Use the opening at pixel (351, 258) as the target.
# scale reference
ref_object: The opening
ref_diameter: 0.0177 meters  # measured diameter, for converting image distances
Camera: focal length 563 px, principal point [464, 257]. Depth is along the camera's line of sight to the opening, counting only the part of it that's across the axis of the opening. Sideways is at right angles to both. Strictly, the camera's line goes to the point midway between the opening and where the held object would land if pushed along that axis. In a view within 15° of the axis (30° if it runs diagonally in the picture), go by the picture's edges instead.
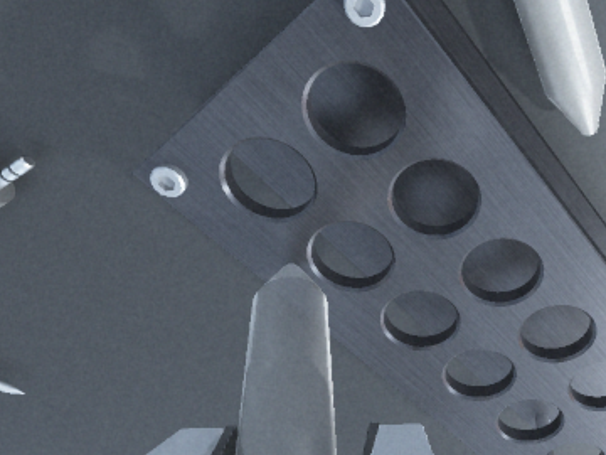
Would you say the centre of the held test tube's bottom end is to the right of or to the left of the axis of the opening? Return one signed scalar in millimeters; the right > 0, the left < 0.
-11.2
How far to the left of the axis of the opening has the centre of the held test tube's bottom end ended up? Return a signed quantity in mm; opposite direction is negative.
+11.2
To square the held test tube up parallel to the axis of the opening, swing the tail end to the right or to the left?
Left
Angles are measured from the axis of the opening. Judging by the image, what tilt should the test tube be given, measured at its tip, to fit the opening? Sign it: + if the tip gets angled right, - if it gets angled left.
12°
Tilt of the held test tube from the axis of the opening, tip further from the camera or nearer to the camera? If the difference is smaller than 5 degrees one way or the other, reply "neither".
Further
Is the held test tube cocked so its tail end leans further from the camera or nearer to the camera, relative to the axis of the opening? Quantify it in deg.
7 degrees nearer
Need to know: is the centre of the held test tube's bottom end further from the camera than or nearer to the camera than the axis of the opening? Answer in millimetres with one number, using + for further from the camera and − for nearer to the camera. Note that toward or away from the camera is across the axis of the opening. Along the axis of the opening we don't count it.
+6.7
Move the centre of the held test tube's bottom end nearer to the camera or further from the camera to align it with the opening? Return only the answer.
Nearer
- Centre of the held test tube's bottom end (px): [291, 270]
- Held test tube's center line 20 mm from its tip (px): [289, 329]
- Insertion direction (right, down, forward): [0.00, -0.58, 0.82]
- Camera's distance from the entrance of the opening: 12.5 cm
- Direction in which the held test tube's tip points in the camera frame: [-0.24, -0.54, 0.81]
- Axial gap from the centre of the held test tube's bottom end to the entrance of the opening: 2.0 mm
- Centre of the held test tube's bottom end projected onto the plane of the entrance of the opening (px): [293, 264]
